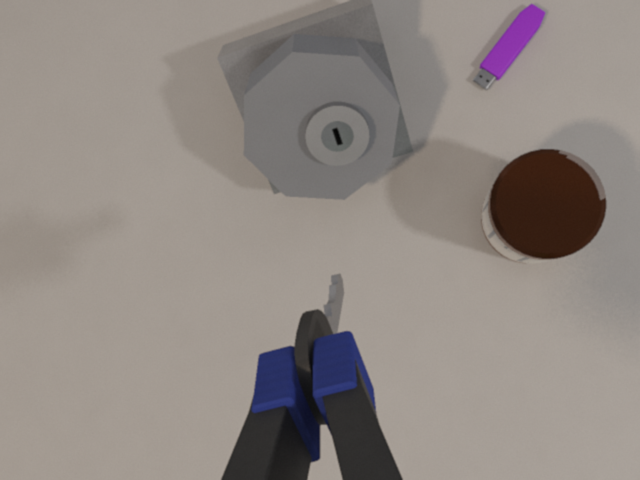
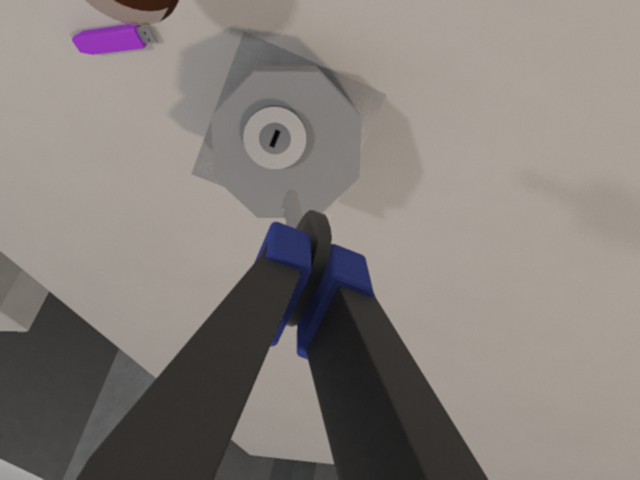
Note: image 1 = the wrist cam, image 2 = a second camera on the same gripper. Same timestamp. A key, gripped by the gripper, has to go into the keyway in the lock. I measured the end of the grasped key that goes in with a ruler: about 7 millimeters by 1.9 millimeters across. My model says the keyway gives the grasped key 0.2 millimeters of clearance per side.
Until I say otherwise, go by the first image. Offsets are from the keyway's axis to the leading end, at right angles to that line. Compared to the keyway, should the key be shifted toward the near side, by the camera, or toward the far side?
Toward the near side, 4.8 mm.
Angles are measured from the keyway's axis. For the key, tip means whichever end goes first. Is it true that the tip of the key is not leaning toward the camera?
Yes
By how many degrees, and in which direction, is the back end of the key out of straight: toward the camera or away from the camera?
3°, toward the camera
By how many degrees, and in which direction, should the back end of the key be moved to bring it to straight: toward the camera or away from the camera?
3°, away from the camera
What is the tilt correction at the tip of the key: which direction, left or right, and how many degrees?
Left, 8°
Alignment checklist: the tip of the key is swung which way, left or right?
right
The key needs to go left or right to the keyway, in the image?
Right
